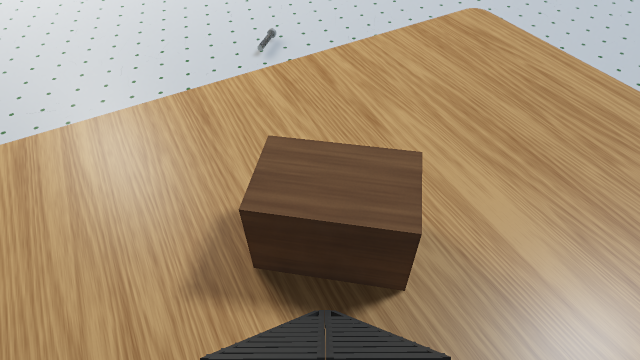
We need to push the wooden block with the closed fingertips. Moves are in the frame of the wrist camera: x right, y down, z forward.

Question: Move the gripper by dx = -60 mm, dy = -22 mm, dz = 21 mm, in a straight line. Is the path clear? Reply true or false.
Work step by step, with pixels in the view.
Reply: Path of the gripper's tip: [324, 317] to [192, 252]
Height above the table: 19 mm to 19 mm
Nothing is in the way.
Answer: true

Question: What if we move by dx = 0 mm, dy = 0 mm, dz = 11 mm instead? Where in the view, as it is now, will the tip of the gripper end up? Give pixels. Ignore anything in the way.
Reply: [324, 308]
